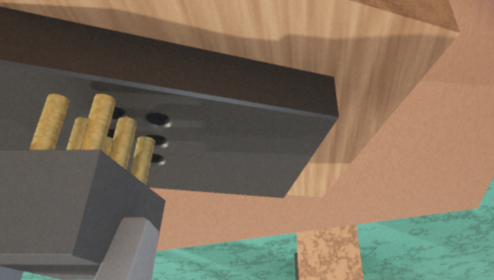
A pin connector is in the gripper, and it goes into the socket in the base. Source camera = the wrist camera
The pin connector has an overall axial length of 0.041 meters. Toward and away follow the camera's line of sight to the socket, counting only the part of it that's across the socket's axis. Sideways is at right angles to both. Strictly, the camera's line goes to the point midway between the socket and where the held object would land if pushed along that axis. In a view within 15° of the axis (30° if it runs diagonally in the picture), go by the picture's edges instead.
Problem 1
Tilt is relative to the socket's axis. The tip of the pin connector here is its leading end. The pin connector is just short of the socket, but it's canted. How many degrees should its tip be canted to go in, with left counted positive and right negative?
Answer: +3°

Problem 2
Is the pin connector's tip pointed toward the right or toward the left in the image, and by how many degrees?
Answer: Toward the right, 3°
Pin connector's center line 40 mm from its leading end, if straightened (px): [76, 260]

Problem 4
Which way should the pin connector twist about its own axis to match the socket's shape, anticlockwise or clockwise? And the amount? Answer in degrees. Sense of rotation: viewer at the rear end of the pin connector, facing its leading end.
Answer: Clockwise, 25°

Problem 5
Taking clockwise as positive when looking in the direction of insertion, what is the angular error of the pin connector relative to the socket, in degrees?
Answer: -25°
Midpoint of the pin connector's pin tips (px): [106, 121]
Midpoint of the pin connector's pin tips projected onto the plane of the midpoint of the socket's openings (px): [109, 109]

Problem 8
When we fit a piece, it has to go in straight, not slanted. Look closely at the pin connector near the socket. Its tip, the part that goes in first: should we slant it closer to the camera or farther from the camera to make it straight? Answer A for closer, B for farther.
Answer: B

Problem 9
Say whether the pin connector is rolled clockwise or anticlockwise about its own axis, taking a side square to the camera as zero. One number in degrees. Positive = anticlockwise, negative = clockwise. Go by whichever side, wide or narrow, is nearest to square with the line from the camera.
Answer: 33

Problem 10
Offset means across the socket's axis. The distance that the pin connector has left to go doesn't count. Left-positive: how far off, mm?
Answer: 8.2 mm

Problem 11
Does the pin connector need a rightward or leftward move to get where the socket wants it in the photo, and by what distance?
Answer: Rightward, 8.2 mm
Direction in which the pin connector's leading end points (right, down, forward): [0.00, -0.91, 0.41]

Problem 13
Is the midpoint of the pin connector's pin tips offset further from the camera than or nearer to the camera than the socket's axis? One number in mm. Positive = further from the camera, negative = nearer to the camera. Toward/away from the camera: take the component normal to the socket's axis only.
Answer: -13.6
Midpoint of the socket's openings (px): [134, 139]
